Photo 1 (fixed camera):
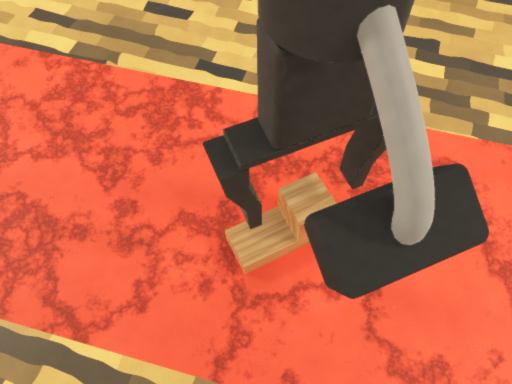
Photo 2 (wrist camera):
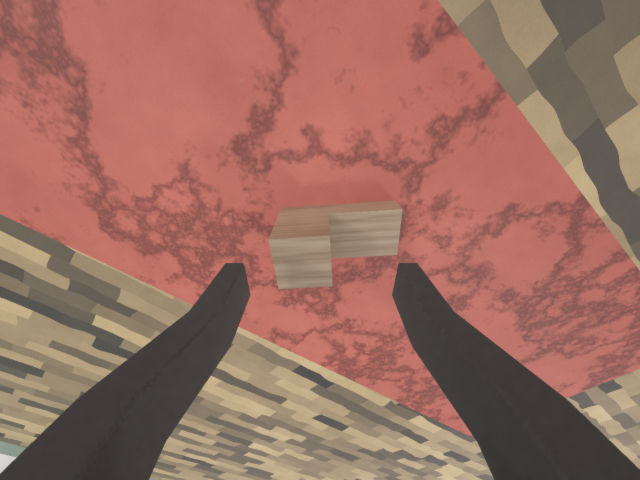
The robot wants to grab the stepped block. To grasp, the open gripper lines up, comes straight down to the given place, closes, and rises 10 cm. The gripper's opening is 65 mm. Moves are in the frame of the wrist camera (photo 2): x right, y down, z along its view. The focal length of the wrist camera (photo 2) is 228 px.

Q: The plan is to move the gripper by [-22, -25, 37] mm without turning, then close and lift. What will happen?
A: It's held firmly, and lifts cleanly.

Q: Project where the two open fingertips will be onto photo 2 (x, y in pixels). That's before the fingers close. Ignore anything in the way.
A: [230, 228] and [337, 228]

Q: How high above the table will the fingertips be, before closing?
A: 21 mm

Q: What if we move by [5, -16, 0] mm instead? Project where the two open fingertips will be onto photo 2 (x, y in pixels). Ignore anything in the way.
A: [259, 244] and [406, 244]

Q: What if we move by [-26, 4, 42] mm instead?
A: [227, 274] and [330, 274]
